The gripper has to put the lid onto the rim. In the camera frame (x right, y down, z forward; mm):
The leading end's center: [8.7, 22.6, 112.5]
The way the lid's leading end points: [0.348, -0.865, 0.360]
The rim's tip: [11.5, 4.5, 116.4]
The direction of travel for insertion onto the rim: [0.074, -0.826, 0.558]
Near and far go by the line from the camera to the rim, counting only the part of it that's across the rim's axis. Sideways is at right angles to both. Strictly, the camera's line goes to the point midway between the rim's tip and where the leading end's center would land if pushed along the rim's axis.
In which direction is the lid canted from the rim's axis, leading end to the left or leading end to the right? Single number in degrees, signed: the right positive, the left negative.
17
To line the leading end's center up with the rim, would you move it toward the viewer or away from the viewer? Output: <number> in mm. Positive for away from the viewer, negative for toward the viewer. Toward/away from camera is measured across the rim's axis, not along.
-6.9
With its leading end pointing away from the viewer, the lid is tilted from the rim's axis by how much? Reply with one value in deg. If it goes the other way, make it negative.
-10
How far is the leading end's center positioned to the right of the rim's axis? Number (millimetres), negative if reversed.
-1.9
